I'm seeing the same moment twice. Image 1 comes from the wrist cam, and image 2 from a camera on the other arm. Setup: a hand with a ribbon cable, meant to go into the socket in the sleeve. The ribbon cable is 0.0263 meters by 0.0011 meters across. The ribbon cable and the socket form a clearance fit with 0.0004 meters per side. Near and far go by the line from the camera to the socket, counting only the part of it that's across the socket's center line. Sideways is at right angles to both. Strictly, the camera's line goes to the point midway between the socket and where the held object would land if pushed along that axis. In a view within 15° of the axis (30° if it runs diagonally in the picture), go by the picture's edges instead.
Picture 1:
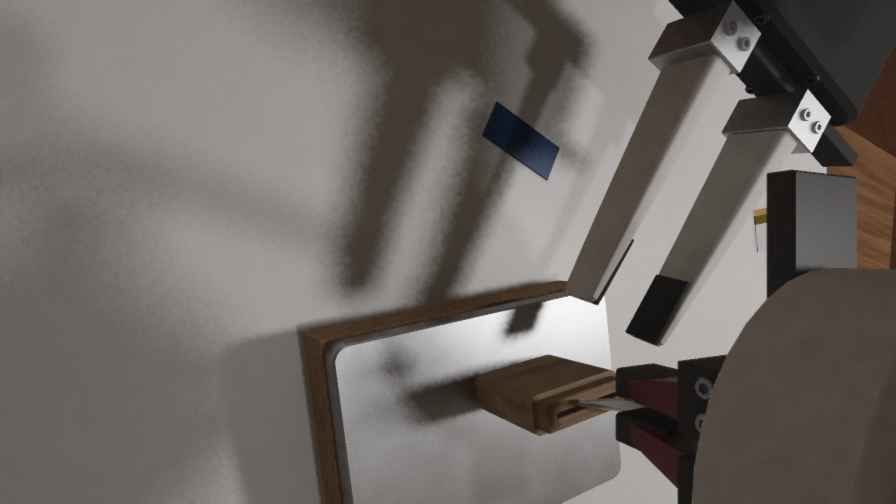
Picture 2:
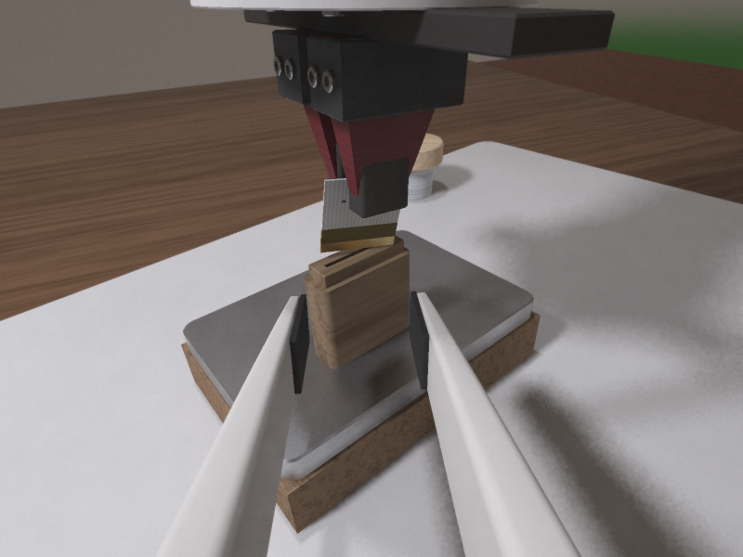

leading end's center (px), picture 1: x=591, y=406
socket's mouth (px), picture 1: x=587, y=405
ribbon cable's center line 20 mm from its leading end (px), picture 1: x=635, y=405
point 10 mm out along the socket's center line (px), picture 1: x=609, y=413
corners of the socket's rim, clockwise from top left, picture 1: x=557, y=413, x=615, y=392, x=615, y=397, x=557, y=419
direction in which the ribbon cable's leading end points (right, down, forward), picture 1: [-0.44, 0.28, 0.86]
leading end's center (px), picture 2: x=357, y=247
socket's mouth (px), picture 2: x=357, y=251
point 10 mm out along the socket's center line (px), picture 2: x=355, y=226
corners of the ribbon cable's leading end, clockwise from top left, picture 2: x=320, y=250, x=391, y=242, x=392, y=244, x=320, y=252
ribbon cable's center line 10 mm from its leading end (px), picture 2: x=360, y=225
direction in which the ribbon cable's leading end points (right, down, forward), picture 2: [-0.13, 0.68, 0.72]
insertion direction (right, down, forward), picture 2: [0.05, 0.83, 0.56]
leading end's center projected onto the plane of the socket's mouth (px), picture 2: x=357, y=251
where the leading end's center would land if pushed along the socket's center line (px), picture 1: x=587, y=405

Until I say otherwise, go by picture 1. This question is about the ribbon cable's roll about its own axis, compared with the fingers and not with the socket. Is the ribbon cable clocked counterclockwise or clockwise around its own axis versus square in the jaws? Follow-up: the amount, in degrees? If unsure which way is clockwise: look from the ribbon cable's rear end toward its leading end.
clockwise, 14°

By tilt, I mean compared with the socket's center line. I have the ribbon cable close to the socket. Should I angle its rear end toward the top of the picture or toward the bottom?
Bottom

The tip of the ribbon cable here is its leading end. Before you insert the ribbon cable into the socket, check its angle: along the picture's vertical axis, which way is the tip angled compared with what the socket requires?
Down

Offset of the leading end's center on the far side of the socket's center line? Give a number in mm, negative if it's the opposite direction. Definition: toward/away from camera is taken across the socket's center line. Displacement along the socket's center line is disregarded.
0.0

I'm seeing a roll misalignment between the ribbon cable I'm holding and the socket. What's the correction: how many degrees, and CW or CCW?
21° CCW

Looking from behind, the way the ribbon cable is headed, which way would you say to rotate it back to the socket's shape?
Counterclockwise.

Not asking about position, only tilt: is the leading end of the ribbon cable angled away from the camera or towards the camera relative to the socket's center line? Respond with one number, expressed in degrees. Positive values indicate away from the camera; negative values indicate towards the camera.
8

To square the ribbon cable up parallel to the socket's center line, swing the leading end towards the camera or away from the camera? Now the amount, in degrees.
towards, 8°
